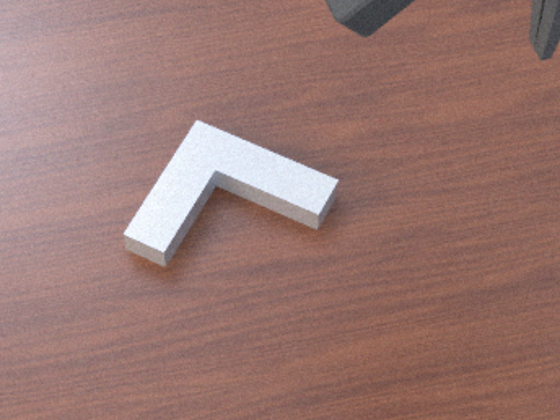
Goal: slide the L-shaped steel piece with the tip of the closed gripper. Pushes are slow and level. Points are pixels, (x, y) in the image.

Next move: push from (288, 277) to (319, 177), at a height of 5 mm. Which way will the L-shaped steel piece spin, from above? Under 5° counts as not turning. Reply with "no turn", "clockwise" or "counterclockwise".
counterclockwise
